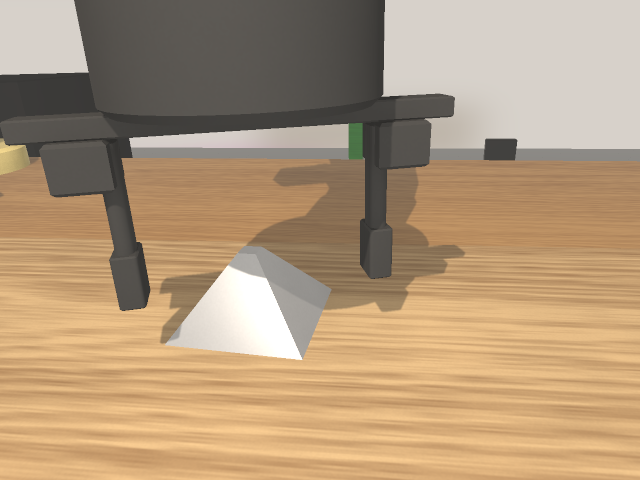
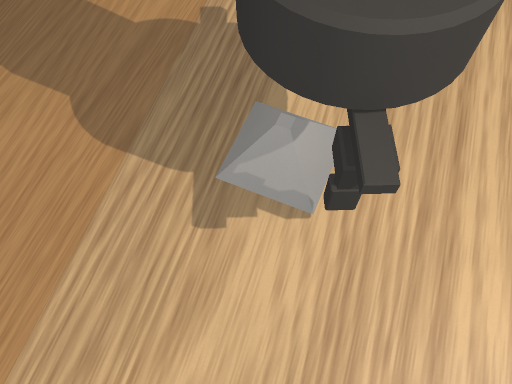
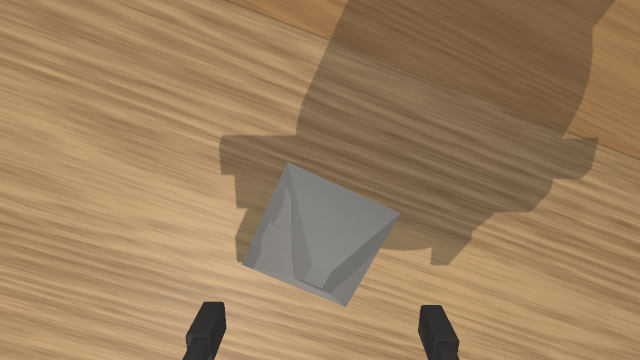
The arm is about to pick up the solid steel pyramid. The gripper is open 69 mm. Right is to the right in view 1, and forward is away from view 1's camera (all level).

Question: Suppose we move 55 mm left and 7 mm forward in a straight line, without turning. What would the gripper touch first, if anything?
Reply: The solid steel pyramid
